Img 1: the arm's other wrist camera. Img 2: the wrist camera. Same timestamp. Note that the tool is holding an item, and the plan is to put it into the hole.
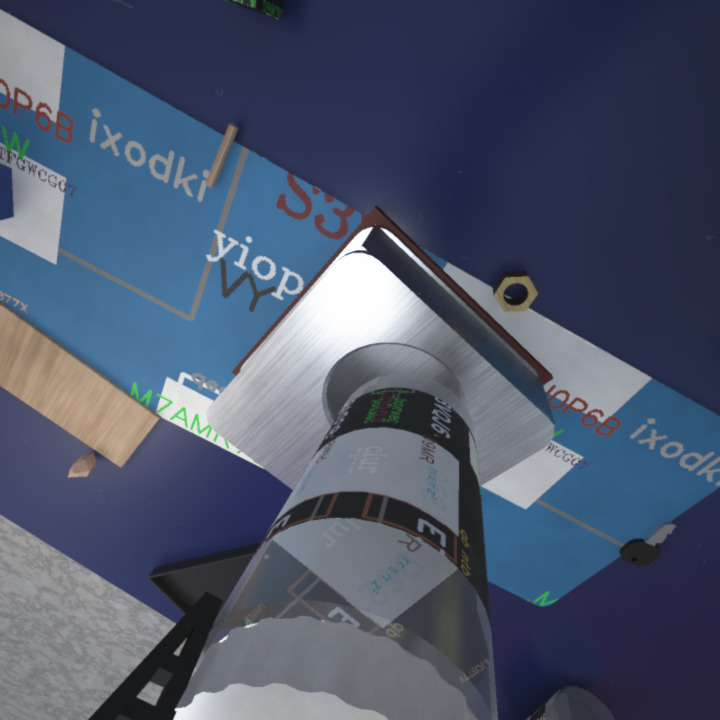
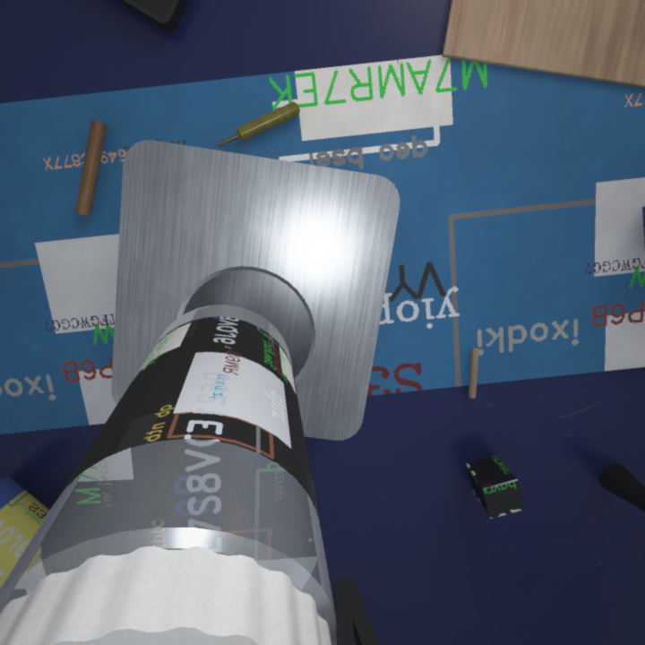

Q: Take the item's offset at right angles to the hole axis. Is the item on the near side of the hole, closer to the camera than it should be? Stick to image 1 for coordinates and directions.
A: Yes
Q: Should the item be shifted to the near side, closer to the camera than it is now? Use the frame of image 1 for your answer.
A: No
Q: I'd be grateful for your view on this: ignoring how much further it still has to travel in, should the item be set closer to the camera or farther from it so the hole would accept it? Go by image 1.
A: farther
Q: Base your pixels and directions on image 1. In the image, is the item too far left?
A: No
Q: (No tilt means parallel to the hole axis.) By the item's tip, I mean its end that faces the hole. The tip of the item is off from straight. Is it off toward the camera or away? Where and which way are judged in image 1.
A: away
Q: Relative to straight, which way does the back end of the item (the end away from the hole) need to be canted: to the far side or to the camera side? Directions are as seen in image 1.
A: Far side
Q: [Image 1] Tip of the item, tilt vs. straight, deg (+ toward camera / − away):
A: -11°
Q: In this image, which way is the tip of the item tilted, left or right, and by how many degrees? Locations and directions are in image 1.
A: Right, 3 degrees
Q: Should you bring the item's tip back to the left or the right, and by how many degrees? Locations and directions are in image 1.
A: The left, 3°
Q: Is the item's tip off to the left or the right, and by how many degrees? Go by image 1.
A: The right, 3°
